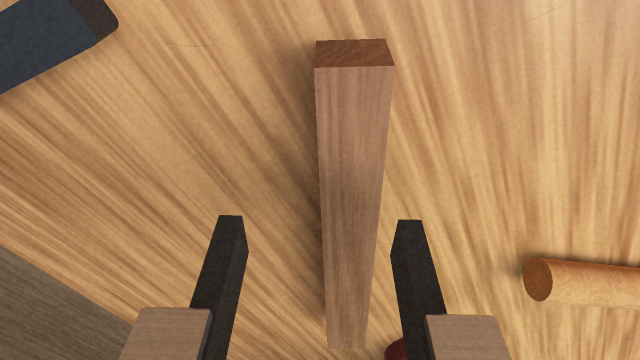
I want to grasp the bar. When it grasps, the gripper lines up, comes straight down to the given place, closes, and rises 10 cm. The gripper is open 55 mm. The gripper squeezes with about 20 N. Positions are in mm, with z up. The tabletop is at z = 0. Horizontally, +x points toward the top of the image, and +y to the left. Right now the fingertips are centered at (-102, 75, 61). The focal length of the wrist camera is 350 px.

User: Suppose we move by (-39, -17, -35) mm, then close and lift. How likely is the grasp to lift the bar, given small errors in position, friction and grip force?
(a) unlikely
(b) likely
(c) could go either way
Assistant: c

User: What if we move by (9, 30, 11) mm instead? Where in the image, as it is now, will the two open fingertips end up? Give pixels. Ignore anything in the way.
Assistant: (148, 237) and (311, 240)

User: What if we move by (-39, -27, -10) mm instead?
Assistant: (318, 270) and (436, 273)

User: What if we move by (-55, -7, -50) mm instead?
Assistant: (286, 228) and (380, 231)

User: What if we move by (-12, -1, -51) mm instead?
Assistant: (269, 170) and (377, 173)

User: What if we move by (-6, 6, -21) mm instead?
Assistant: (243, 202) and (370, 205)

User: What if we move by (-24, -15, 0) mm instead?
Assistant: (290, 269) and (421, 272)

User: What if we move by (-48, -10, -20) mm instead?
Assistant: (285, 264) and (393, 267)
